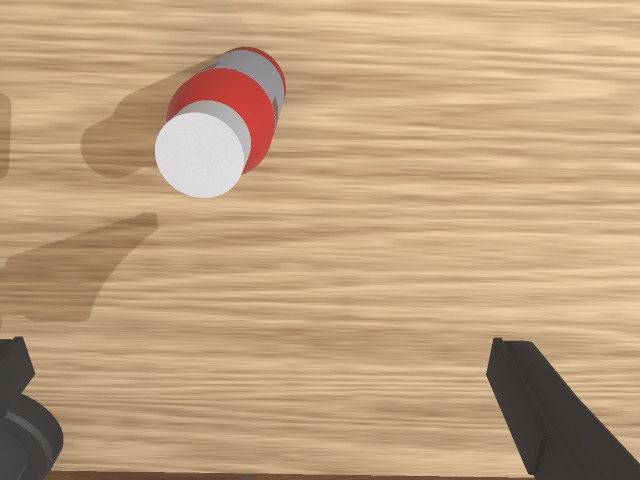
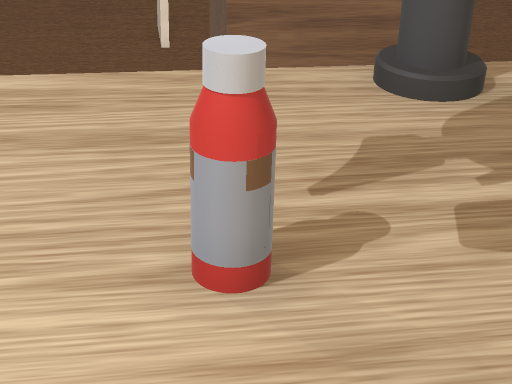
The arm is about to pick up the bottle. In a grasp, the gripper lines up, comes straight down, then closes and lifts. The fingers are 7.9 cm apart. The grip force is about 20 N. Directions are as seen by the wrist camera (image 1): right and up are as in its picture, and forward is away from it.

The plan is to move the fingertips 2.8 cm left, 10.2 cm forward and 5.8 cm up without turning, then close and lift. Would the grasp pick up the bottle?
Yes.
